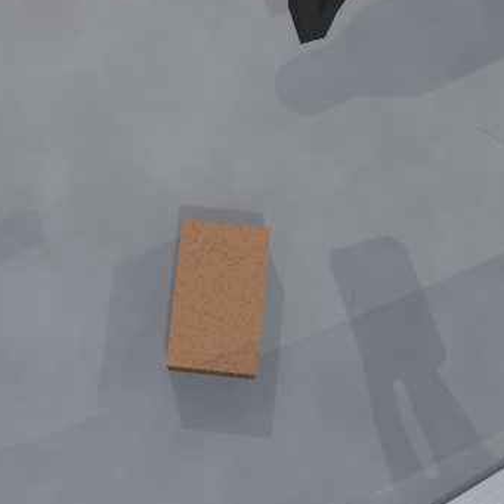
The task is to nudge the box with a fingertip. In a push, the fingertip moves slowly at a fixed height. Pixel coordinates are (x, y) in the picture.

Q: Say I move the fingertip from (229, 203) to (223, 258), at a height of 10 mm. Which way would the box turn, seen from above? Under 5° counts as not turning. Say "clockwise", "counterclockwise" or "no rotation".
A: no rotation

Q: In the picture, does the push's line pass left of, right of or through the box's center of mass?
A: Through it

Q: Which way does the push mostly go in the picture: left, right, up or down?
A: down
